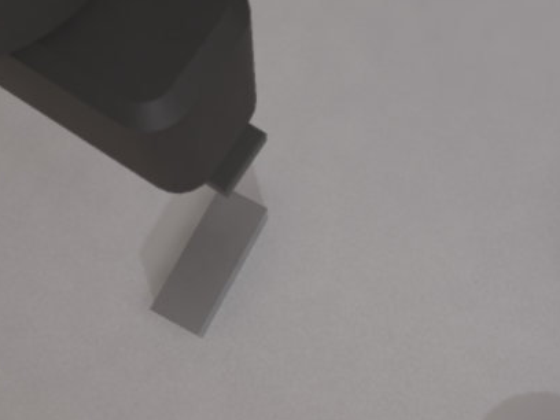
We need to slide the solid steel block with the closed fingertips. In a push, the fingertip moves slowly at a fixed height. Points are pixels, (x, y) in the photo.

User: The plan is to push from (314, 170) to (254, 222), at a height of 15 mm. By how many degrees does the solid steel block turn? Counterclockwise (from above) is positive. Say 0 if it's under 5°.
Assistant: 0
